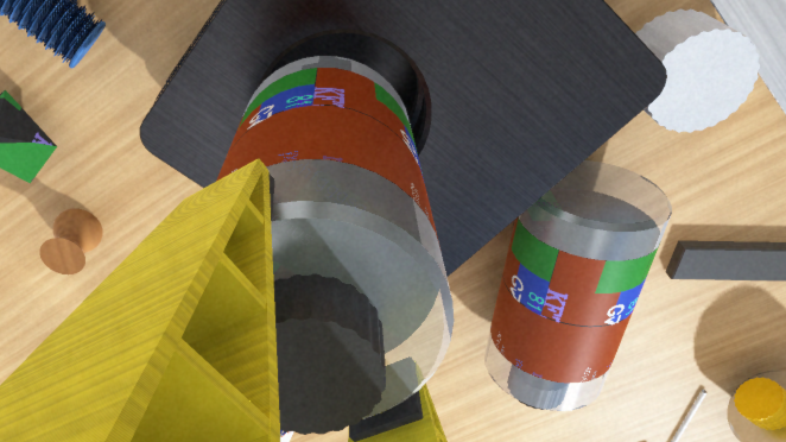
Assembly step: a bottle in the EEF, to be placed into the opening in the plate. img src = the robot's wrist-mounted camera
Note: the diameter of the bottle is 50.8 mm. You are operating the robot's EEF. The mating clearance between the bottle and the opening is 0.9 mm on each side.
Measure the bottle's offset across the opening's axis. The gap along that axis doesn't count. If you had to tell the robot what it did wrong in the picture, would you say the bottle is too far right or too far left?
I'd say it's too far left.

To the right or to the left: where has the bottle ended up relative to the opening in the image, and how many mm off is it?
To the left, 5.1 mm

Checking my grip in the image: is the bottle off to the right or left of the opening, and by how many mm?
Left, 5.1 mm

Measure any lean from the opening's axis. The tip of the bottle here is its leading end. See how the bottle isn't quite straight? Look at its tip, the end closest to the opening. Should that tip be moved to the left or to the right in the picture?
Left

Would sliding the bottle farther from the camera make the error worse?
Yes

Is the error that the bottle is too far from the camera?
Yes

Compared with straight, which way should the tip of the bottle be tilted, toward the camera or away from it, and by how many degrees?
Toward the camera, 3.3°

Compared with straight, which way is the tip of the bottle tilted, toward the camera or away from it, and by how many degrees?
Away from the camera, 3.3°

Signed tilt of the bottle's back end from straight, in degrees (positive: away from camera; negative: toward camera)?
-3.3°
